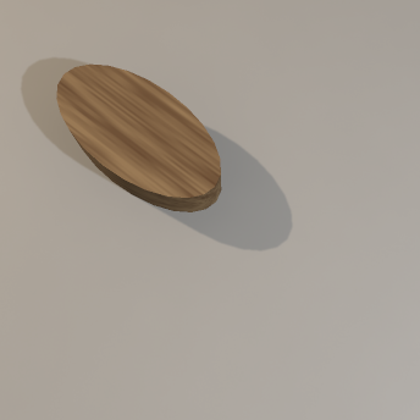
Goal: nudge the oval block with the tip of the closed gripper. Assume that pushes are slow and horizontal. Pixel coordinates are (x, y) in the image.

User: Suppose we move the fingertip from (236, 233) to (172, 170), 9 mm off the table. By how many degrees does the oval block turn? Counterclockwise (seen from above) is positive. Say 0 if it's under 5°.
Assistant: 0
